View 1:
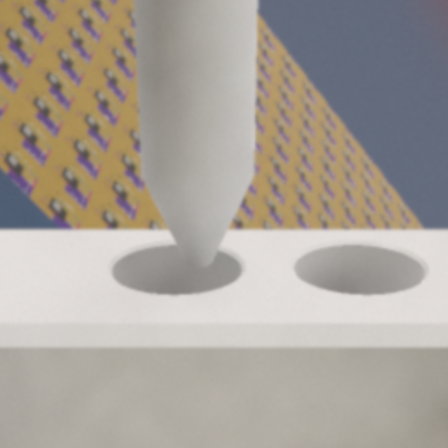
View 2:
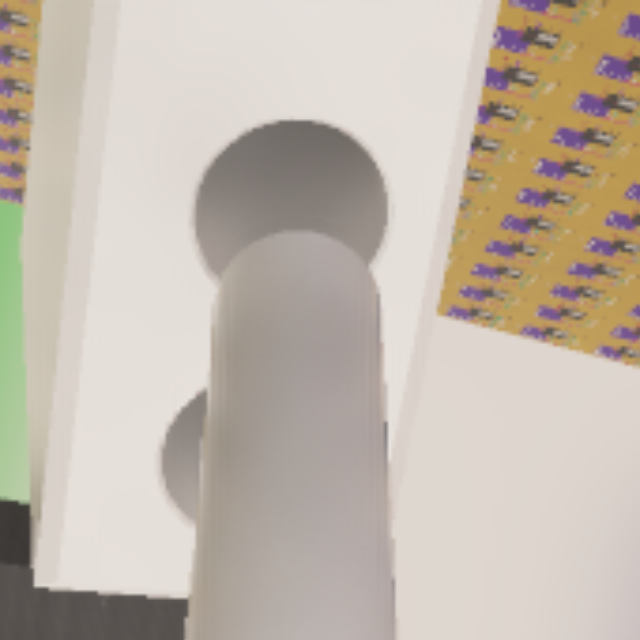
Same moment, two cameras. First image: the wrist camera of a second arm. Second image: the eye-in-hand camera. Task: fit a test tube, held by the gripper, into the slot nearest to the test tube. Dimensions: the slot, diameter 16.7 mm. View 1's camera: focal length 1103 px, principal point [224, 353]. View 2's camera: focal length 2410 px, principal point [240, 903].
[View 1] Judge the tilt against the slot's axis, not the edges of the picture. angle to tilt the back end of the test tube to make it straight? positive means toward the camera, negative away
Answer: -6°
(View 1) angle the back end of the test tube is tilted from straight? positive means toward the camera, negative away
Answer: +6°
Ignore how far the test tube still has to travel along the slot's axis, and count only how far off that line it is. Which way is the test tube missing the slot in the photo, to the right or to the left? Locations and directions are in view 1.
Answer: It's missing it to the right.
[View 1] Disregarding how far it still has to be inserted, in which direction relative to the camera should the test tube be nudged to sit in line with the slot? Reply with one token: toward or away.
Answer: toward
